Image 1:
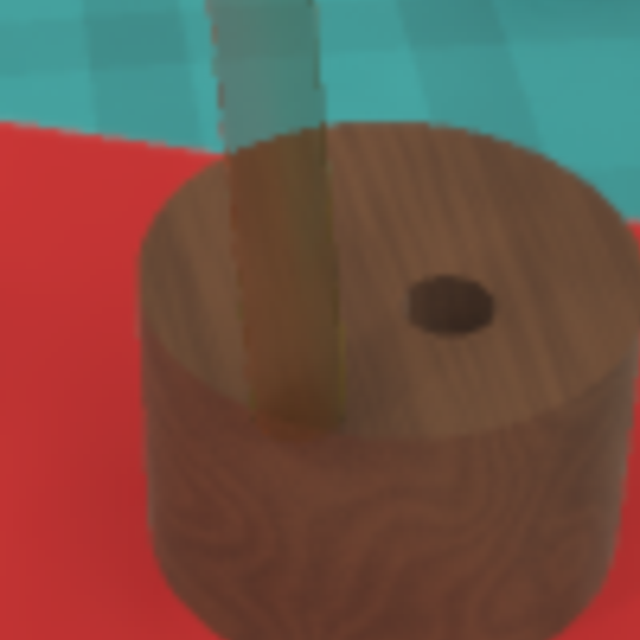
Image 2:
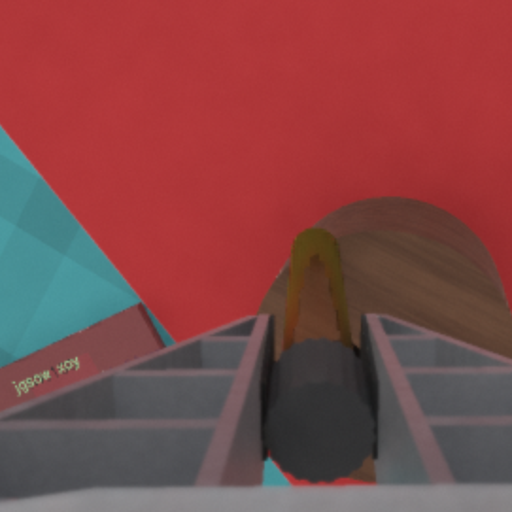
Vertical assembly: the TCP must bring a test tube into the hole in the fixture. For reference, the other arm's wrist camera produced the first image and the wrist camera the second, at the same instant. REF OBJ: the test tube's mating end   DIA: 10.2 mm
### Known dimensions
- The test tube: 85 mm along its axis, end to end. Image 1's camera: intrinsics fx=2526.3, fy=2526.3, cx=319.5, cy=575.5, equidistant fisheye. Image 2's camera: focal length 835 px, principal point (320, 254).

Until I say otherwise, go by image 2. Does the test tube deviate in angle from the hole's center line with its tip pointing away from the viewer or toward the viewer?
away
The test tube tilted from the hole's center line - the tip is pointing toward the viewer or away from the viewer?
away
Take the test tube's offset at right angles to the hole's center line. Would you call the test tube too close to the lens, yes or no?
Yes
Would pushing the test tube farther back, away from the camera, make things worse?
No
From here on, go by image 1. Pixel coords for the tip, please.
(300, 417)
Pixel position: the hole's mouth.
(449, 305)
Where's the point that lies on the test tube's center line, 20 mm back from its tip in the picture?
(285, 258)
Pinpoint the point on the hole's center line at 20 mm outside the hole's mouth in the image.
(457, 161)
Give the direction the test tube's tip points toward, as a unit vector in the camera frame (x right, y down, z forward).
[0.07, 0.77, 0.63]
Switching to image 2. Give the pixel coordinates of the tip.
(315, 249)
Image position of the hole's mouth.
(340, 362)
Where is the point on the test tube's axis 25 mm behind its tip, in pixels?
(316, 283)
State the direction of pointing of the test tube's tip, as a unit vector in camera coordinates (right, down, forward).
[-0.01, -0.25, 0.97]
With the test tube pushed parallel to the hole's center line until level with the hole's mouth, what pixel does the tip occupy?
(315, 249)
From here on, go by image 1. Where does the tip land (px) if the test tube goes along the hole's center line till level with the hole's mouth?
(300, 423)
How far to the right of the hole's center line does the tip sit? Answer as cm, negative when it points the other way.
-1.58
